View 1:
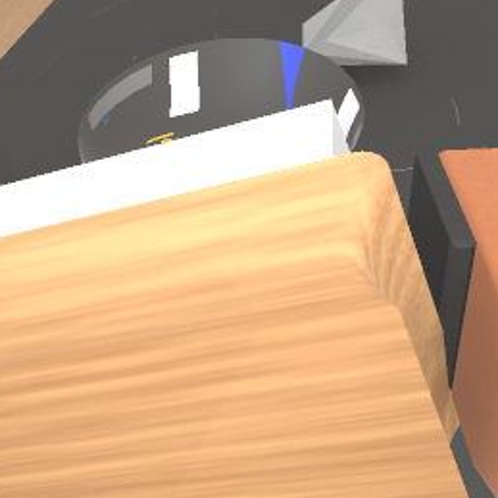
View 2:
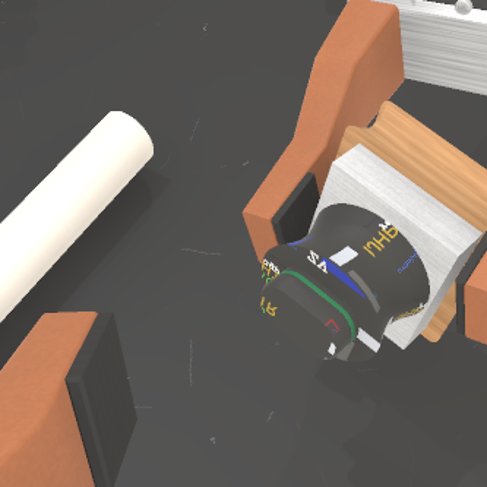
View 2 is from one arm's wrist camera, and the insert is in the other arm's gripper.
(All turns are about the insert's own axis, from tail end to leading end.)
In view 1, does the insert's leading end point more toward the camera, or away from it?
Away

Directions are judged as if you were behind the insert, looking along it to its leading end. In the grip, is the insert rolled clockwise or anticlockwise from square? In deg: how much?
Anticlockwise, 20°

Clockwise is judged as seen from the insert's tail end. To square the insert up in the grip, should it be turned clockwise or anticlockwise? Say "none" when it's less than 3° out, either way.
Clockwise

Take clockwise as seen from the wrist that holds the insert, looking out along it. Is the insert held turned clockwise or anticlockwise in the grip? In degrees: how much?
Anticlockwise, 20°
